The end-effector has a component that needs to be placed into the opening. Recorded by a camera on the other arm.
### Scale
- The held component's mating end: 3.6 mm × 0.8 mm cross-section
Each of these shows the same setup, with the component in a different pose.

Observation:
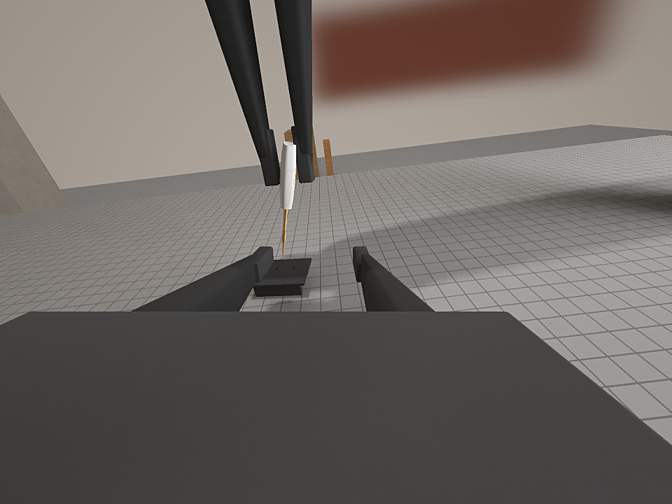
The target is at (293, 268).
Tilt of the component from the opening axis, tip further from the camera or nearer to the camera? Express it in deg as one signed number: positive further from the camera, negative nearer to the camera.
8
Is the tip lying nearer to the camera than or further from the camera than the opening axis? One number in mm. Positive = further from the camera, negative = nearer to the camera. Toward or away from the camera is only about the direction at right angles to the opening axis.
5.3

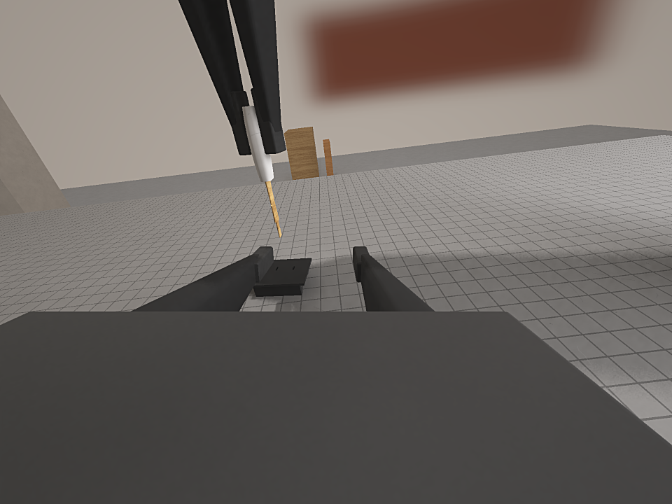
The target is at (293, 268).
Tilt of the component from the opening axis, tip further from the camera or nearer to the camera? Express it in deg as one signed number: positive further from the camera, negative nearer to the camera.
0
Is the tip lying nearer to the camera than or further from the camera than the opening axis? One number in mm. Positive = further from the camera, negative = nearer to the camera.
-1.9

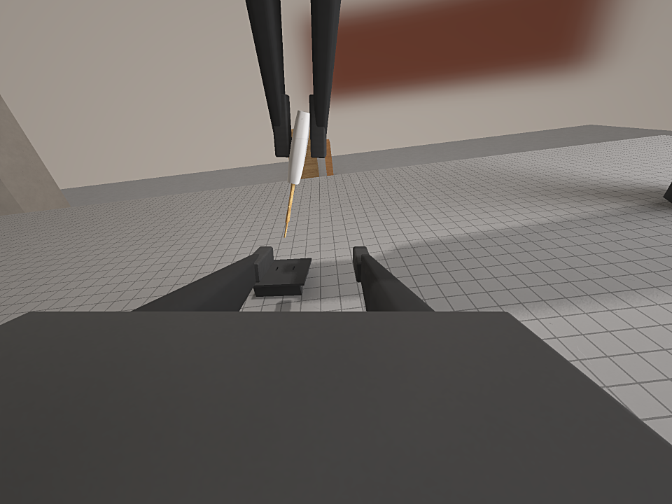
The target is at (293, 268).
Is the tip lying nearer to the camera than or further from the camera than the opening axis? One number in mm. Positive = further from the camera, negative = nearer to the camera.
-1.0

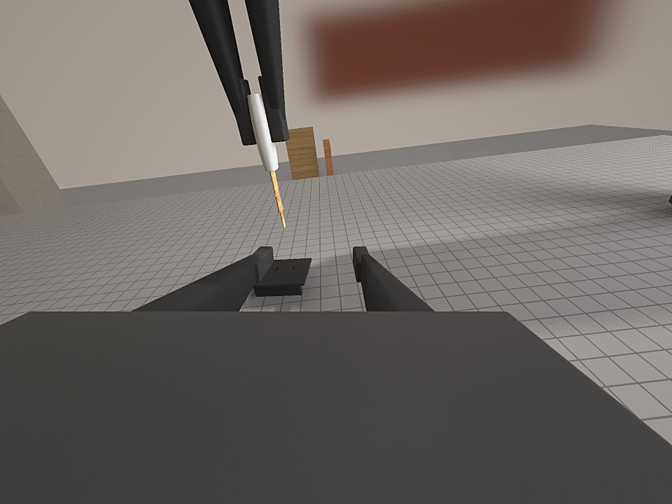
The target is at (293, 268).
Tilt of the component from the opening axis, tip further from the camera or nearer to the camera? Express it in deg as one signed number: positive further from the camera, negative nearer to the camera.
0
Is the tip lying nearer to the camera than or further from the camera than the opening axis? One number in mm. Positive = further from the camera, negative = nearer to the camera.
0.0

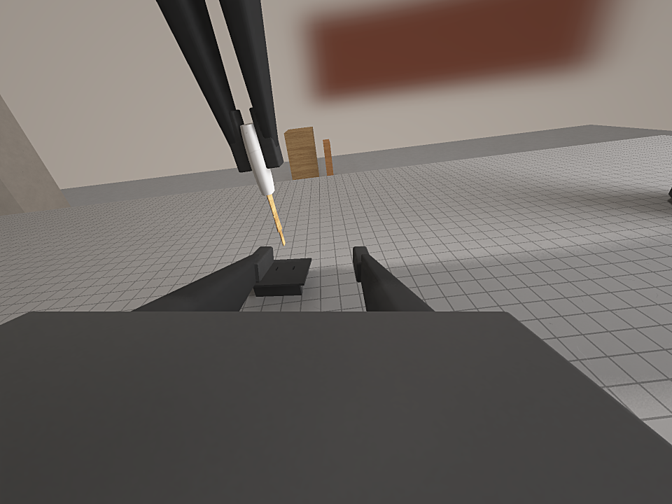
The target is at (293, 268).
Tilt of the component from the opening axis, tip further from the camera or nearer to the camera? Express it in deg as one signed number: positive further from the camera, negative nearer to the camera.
2
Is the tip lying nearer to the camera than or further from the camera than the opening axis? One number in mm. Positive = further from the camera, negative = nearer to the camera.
0.9

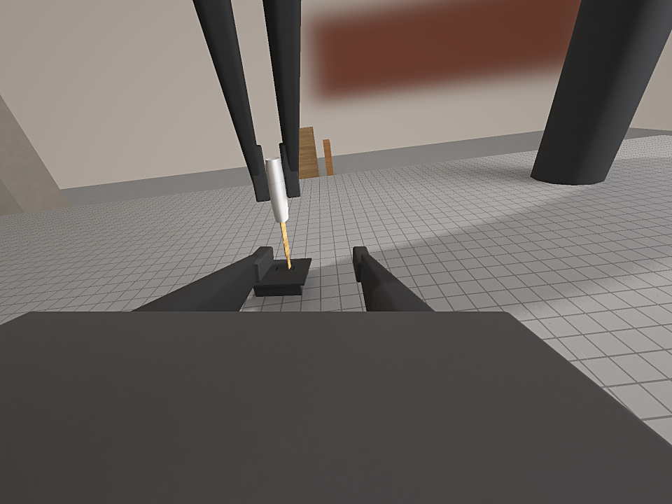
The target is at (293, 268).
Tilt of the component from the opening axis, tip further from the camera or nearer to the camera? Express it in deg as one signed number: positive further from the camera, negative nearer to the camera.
1
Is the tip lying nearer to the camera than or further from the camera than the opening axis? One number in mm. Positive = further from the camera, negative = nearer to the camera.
1.1

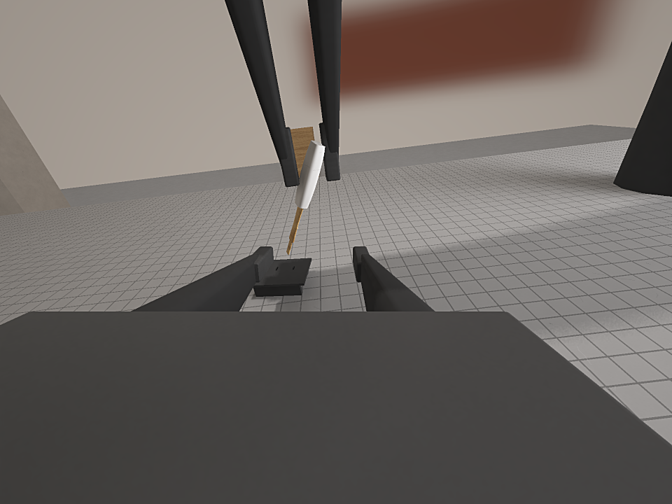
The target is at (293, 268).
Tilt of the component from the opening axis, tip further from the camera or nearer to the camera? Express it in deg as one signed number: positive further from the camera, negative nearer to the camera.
8
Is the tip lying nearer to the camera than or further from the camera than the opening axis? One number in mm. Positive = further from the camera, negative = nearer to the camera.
0.5

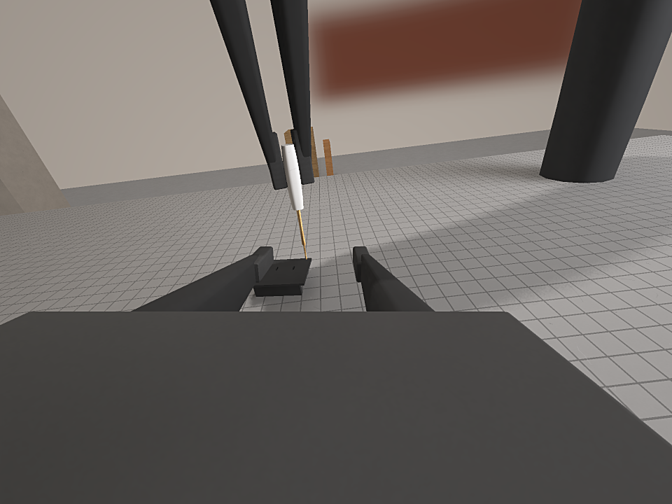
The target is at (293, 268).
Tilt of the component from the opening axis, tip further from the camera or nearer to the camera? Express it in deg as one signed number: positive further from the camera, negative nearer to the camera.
-1
